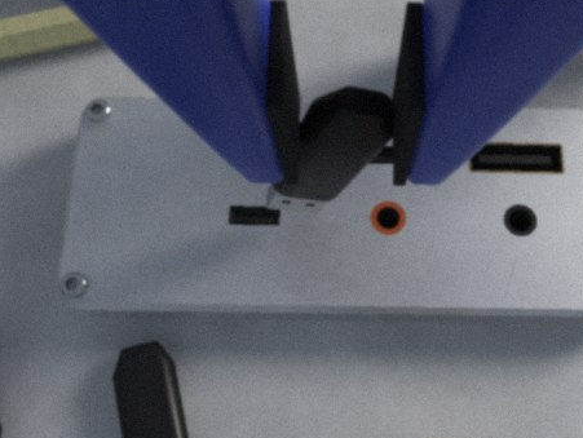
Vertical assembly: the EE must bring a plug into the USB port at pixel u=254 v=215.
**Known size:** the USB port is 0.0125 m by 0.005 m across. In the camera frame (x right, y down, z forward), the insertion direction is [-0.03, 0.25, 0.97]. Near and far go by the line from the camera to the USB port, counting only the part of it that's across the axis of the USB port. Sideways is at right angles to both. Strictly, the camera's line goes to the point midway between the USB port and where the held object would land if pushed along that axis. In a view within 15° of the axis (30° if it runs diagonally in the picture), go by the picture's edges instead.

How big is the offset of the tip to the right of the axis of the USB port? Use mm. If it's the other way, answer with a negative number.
9.4
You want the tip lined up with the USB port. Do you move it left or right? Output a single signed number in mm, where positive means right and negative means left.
-9.4
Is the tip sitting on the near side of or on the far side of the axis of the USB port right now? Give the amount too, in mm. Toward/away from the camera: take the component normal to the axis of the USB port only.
Near side, 3.6 mm
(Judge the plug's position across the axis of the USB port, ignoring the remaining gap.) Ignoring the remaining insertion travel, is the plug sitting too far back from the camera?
No.
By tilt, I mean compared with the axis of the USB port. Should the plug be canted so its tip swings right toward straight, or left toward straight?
Right
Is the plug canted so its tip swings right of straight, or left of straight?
Left
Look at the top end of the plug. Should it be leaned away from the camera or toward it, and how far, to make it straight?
Away from the camera, 7.6 degrees
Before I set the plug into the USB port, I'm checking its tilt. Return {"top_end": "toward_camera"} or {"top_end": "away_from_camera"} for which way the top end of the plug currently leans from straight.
{"top_end": "toward_camera"}
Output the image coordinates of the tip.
[292, 201]
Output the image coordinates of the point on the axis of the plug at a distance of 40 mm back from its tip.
[349, 125]
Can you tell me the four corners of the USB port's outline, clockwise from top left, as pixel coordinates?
[229, 205], [280, 206], [279, 225], [228, 224]
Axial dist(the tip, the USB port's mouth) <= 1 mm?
No
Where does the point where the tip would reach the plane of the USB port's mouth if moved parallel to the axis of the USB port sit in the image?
[296, 216]
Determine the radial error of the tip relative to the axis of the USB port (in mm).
10.1 mm
